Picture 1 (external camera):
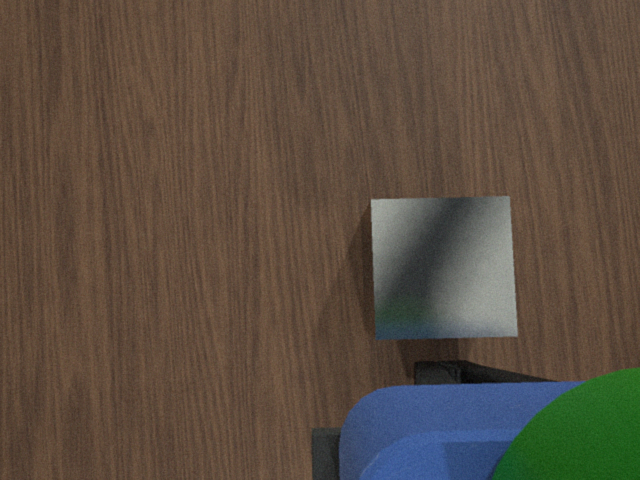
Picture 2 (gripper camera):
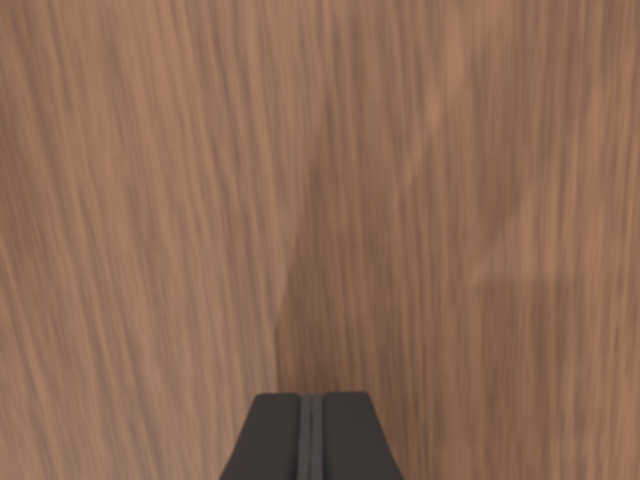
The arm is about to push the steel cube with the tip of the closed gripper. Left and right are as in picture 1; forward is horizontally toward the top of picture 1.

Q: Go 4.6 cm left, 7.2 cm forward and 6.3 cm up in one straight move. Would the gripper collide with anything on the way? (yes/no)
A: yes
